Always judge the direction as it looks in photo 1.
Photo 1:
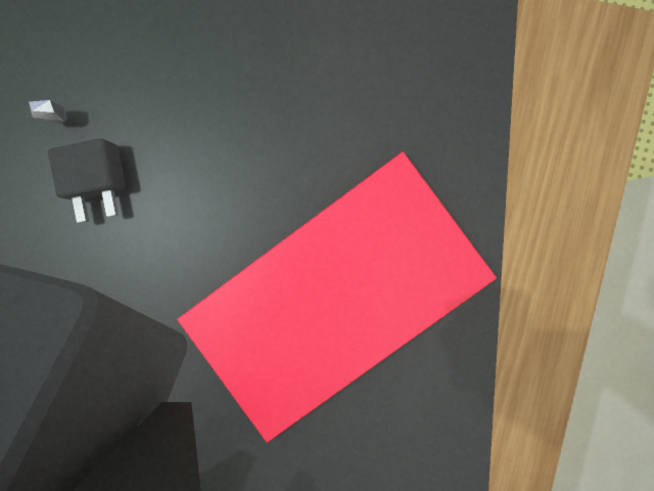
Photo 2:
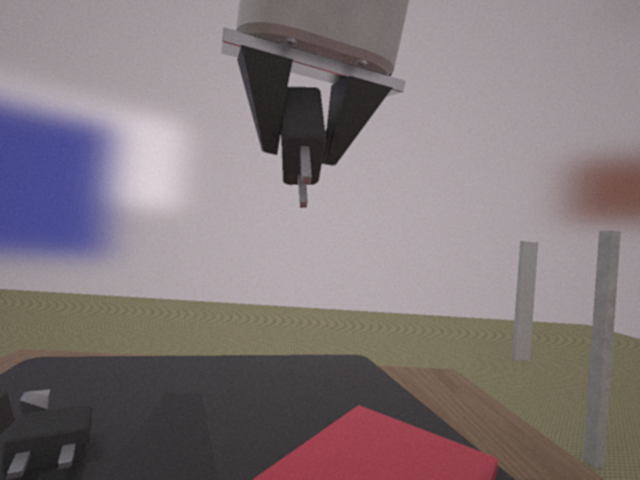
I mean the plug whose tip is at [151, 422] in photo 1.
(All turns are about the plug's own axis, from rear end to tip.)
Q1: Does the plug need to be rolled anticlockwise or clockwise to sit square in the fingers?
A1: Anticlockwise

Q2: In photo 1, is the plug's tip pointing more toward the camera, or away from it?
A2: Away
